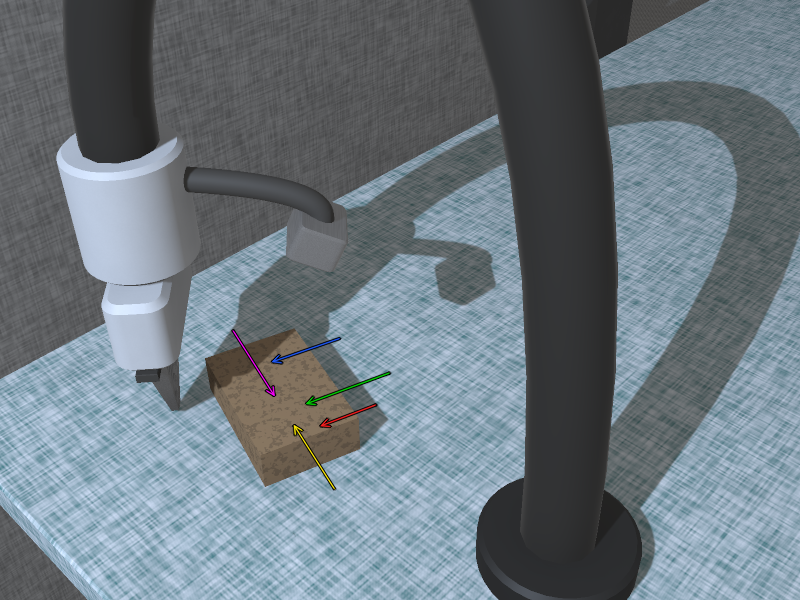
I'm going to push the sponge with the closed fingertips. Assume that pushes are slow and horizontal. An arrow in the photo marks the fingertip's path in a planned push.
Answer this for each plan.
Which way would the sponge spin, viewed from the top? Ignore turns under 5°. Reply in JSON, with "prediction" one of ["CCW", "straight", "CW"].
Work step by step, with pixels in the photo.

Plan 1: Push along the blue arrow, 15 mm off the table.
Center of mass: [280, 402]
Path: [339, 338] to [272, 361]
Looking along the push, its line passes 38 mm right of the center of mass.
Pushing on the right turns it counterclockwise.
Answer: {"prediction": "CCW"}
